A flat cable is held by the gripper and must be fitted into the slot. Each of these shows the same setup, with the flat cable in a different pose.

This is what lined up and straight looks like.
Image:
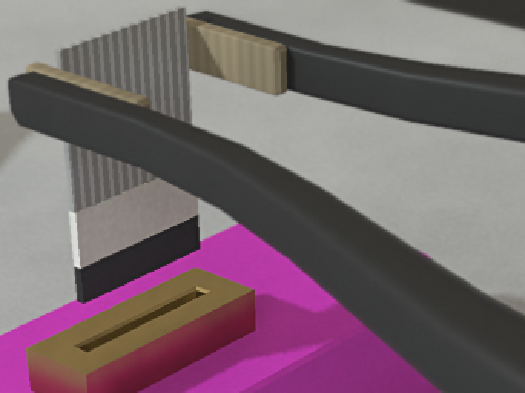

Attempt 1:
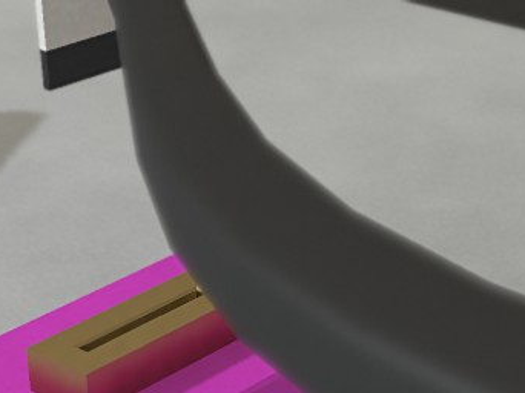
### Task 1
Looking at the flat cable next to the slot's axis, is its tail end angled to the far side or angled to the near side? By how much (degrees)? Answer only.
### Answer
0 deg
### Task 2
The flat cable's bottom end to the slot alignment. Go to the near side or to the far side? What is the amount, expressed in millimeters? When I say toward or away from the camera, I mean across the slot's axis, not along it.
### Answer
2 mm to the near side
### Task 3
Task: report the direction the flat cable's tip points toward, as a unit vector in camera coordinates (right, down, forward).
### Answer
[-0.01, 0.86, 0.52]
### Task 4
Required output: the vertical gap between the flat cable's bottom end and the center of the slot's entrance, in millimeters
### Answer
27

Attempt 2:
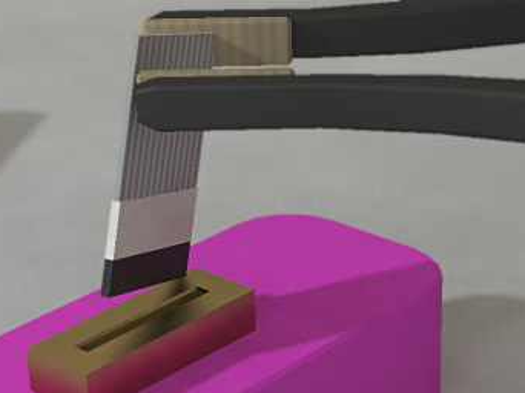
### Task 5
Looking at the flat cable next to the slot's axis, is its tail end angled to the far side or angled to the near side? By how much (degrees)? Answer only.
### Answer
13 deg to the far side
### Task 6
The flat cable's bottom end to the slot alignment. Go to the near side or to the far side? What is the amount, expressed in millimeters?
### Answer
2 mm to the near side
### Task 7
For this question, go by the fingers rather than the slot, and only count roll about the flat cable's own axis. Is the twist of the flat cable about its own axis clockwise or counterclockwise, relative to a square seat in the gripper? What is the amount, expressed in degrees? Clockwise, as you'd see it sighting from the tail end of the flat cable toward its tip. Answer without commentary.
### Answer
28 deg clockwise
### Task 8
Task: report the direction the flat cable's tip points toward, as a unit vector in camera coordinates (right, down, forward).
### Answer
[-0.16, 0.94, 0.29]
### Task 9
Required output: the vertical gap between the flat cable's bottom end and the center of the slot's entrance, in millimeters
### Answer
3

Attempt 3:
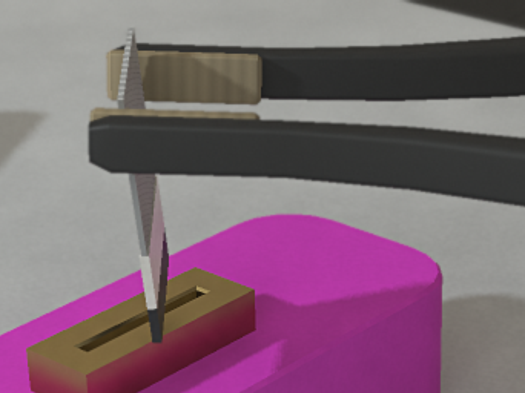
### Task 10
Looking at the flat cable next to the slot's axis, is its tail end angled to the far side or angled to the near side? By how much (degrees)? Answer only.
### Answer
4 deg to the near side
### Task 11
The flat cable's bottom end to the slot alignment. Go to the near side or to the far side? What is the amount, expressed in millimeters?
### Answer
2 mm to the far side
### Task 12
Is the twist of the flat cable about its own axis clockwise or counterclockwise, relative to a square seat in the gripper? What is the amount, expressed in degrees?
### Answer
0 deg
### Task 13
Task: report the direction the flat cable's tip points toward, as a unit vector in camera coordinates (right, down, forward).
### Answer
[0.05, 0.81, 0.58]
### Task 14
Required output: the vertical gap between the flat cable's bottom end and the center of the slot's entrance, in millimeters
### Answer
3

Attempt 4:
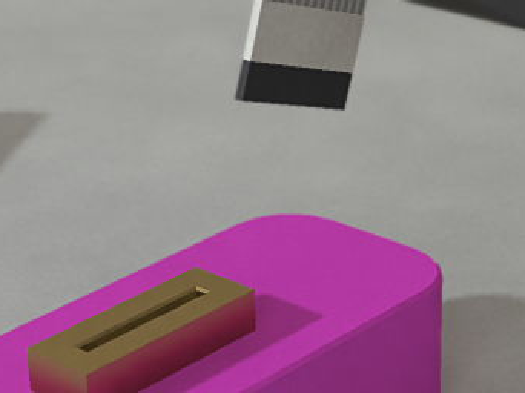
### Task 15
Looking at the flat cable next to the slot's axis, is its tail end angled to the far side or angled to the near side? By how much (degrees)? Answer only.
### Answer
14 deg to the far side
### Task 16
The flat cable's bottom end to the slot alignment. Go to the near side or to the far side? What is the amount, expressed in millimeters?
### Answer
3 mm to the near side
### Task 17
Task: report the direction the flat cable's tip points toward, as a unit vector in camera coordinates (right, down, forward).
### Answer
[-0.22, 0.94, 0.26]
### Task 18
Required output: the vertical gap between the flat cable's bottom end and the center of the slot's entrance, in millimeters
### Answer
22

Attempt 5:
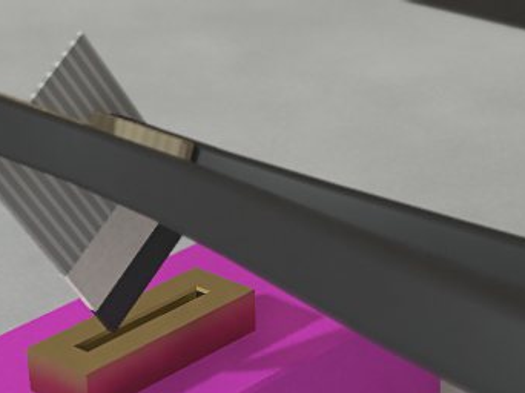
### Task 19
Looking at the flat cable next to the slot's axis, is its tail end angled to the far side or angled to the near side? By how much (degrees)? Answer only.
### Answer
24 deg to the near side
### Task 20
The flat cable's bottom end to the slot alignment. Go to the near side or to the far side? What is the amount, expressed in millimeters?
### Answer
2 mm to the far side
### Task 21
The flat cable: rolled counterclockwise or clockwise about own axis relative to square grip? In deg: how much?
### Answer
3 deg counterclockwise
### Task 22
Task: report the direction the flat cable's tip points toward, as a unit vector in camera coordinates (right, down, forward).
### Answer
[0.34, 0.50, 0.80]
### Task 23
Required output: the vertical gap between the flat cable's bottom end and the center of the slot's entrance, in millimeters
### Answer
7

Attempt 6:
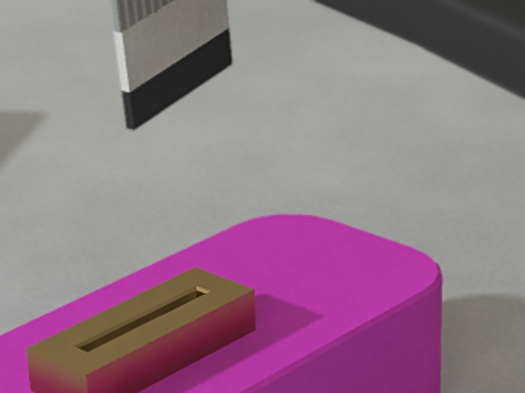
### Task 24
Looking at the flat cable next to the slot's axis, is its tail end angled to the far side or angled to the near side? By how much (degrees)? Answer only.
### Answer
4 deg to the near side
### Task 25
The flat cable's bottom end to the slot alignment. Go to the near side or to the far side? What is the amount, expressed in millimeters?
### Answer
0 mm
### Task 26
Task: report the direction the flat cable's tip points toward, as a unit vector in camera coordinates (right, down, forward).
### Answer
[0.04, 0.81, 0.58]
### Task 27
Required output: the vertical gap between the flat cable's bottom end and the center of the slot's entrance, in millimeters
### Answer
24

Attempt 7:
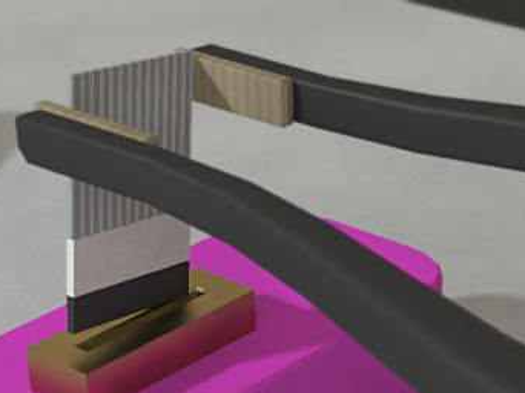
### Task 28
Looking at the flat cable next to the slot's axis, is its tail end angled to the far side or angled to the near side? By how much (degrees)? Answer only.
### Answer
6 deg to the far side
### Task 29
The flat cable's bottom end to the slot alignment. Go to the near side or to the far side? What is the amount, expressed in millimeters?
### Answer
1 mm to the far side
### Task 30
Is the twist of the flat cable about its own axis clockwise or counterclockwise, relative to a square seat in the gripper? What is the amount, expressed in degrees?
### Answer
0 deg
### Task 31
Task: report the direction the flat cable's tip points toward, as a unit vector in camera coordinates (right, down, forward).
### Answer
[-0.07, 0.90, 0.42]
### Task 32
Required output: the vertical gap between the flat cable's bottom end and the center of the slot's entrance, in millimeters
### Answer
1
